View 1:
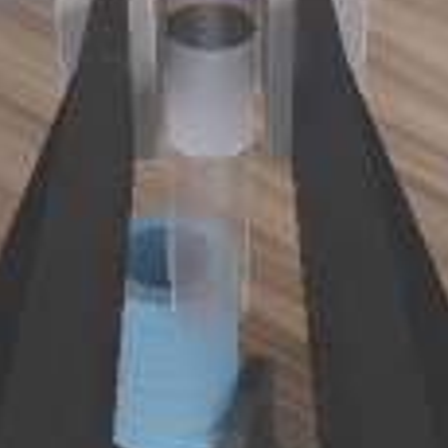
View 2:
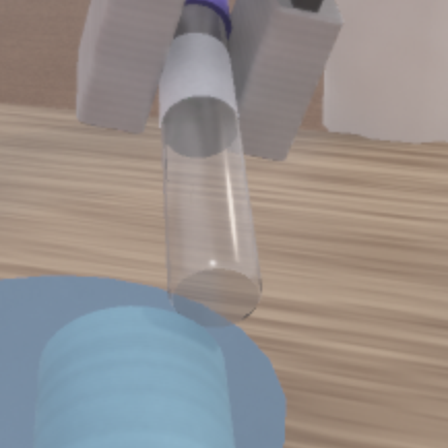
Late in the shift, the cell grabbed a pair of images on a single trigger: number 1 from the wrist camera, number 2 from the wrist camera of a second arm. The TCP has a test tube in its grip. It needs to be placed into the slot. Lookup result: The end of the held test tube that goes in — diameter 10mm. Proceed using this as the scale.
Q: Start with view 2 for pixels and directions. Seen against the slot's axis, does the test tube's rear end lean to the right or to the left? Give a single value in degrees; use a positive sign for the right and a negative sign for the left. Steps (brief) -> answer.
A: Leading end at (215, 298)
50 mm back along its center line: (192, 42)
If it were straight, that would be at (185, 52)
The difference has a component of 6.7 px to the right
At about 6.88 px/mm, that's 6.7 / 6.88 = 1.0 mm
Its rear end leans asin(1.0 / 50) = 1° that way, so its leading end points to the left
Final answer: 1
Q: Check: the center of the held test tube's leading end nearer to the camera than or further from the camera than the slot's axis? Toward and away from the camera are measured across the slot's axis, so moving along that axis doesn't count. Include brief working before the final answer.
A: View 2: leading end at (215, 298), slot at (131, 371)
View 1: leading end at (208, 309), slot at (166, 255)
Let g be the gap along the axis, d the offset away from view 2's camera, and s the offset to the right in view 2
s ≈ 9.6 mm
In view 2 it looks 7.3 mm out along the axis: 0.76 g - 0.65 d + 0.04 s = 7.3
In view 1 it looks -7.4 mm out along the axis: 0.76 g + 0.61 d - 0.24 s = -7.4
Solving: g = 0.9 mm, d = -9.5 mm
Final answer: nearer
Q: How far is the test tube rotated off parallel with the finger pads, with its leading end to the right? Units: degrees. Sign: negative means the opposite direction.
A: -1
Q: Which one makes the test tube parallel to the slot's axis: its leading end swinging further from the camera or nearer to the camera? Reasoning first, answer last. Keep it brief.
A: Leading end at (215, 298)
50 mm back along its center line: (192, 42)
If it were straight, that would be at (185, 52)
The difference has a component of 9.4 px nearer to the camera
At about 5.89 px/mm, that's 9.4 / 5.89 = 1.6 mm
Its rear end leans asin(1.6 / 50) = 2° that way, so its leading end points further from the camera
Final answer: nearer
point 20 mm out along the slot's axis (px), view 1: (162, 141)
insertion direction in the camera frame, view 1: [0.01, 0.89, 0.46]
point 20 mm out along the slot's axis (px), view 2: (128, 248)
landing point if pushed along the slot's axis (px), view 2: (216, 305)
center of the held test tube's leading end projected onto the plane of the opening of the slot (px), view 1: (208, 314)
